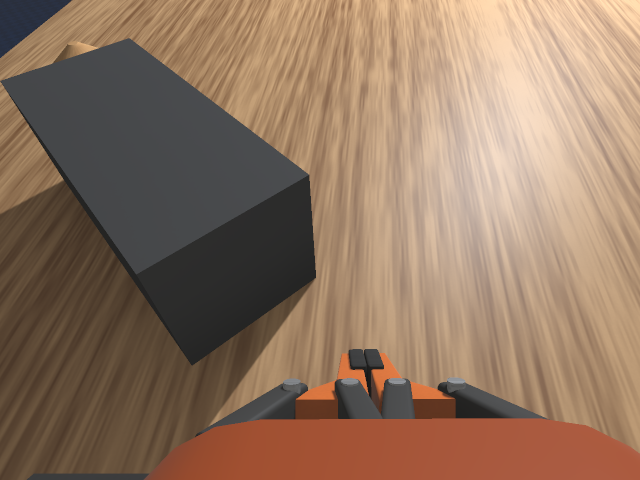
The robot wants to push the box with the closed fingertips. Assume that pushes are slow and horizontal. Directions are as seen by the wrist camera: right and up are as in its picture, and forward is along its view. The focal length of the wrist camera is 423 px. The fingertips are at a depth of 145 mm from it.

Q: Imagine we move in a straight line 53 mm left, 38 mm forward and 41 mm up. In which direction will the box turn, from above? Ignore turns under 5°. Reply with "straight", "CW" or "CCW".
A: straight

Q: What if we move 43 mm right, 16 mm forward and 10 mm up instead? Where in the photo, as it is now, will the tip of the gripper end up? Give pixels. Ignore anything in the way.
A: (472, 345)

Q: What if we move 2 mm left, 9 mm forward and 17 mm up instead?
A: (356, 330)
